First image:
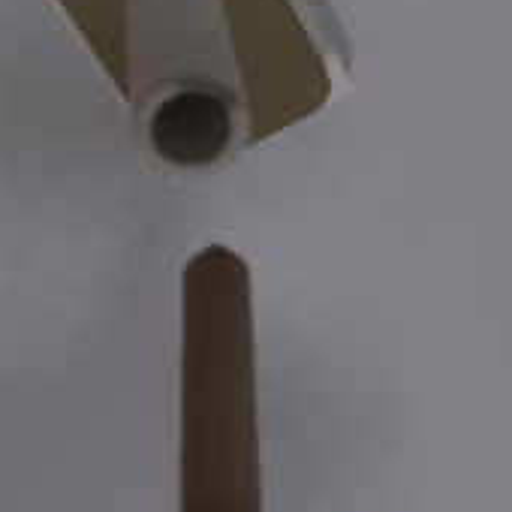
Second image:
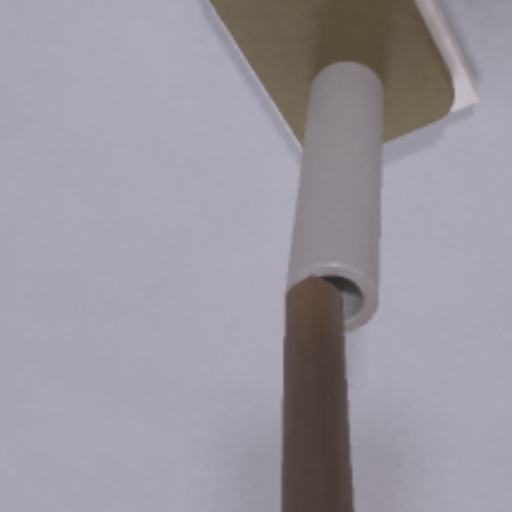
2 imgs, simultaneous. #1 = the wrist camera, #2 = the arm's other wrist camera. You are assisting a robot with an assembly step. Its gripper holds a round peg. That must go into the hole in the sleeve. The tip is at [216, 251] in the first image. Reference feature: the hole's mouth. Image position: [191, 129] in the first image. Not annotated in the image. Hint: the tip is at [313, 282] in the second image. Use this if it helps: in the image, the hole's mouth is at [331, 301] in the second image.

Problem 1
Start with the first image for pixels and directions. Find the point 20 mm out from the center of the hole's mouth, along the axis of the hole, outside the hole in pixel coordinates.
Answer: [205, 223]
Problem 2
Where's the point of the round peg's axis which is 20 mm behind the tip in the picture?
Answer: [218, 376]
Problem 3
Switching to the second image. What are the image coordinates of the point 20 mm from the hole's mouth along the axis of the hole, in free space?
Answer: [323, 405]
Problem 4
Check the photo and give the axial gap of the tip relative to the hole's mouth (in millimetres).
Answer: 8.6
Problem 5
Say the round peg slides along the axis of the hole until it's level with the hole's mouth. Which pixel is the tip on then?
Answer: [317, 240]
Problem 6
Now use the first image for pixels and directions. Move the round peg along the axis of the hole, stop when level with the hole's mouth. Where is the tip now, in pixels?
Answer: [209, 211]
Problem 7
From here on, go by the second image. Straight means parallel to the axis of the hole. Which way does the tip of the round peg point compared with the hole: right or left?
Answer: Left
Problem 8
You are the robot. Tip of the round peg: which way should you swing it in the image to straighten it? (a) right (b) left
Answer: a
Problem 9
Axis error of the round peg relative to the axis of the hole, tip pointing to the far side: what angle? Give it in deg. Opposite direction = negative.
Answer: 5
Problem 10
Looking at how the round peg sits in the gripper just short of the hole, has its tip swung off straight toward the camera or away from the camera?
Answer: Its tip has swung 5° away from the camera.
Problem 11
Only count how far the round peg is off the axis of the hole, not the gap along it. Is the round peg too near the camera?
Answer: Yes
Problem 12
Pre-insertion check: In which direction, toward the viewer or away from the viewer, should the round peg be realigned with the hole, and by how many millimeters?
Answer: Away from the viewer, 10.6 mm
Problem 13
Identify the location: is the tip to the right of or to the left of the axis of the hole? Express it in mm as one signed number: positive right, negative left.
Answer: -2.6
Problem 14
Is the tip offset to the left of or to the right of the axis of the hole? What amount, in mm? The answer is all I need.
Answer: 2.6 mm left
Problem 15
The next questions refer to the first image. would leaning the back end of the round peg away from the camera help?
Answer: no
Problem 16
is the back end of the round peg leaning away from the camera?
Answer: yes
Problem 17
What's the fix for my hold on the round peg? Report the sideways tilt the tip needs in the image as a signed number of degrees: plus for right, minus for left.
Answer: -5°
